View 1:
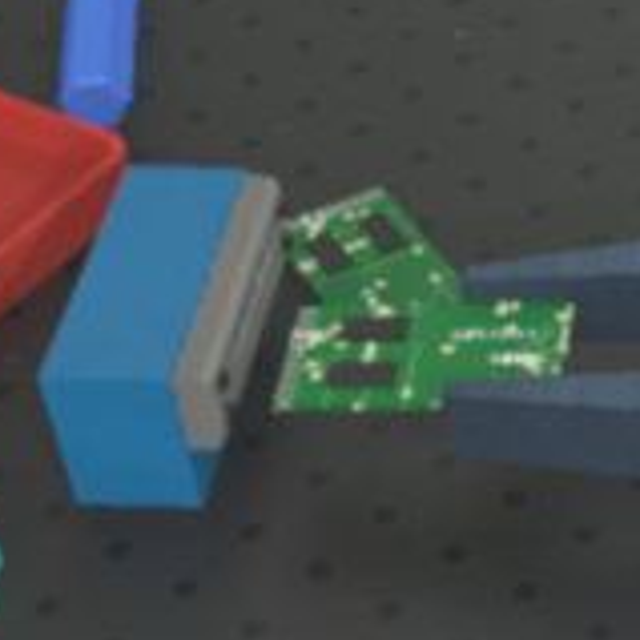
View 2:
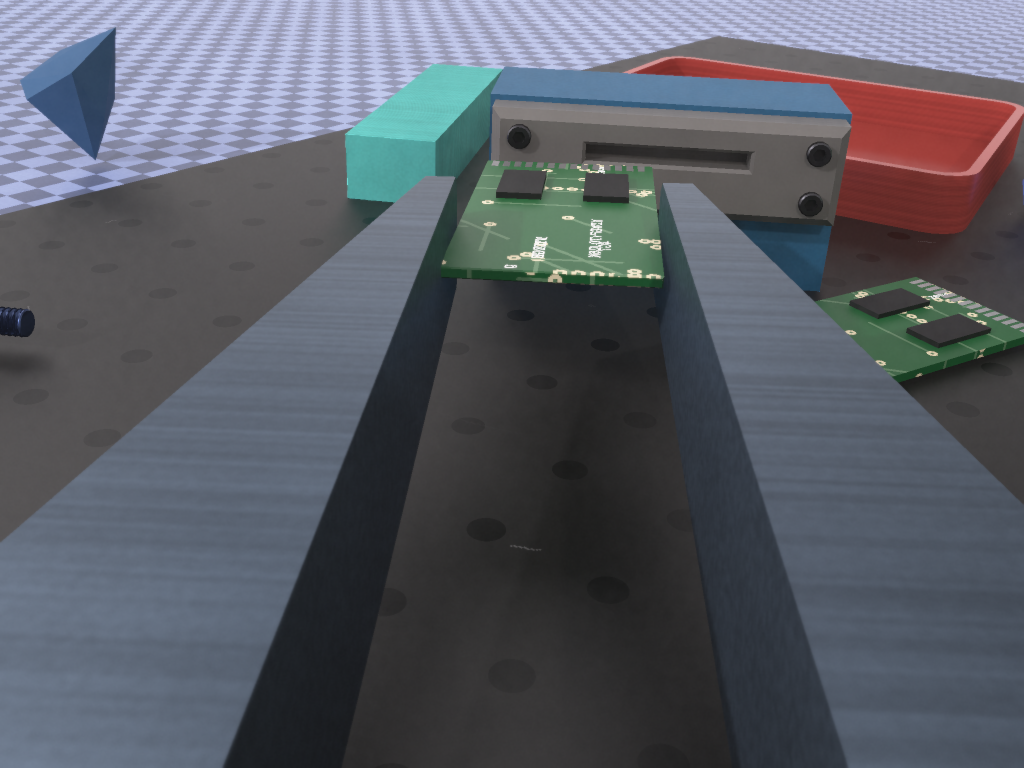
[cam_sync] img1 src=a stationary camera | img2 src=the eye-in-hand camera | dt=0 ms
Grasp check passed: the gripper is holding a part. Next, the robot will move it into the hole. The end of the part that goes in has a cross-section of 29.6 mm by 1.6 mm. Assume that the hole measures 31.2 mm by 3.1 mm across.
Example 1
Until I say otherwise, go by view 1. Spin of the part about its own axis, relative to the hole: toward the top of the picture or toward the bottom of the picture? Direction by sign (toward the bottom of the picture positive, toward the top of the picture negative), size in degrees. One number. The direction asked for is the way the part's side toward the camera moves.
1
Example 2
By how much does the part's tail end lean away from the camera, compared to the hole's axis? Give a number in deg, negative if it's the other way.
-1
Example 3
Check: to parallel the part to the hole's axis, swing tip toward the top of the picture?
Yes
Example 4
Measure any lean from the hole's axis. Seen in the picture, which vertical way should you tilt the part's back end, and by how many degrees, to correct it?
Down, 2°
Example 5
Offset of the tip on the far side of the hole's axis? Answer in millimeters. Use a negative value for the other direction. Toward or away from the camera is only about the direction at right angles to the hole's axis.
-13.8
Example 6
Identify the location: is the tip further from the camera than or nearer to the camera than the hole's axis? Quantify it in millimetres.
13.8 mm nearer
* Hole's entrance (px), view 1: (252, 299)
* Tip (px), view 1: (287, 356)
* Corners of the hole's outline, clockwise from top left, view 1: (266, 247), (268, 258), (236, 353), (234, 342)
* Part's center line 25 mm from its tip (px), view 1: (406, 355)
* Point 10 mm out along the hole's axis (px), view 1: (298, 300)
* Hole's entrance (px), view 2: (667, 158)
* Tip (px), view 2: (569, 167)
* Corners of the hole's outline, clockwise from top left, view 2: (586, 144), (751, 154), (749, 171), (584, 161)
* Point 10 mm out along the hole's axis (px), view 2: (669, 173)
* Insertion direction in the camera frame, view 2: [0.10, -0.46, 0.88]
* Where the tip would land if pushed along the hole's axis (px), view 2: (572, 150)
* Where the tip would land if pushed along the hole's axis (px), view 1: (232, 354)
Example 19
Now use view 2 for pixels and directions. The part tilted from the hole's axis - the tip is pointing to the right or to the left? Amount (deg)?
0°
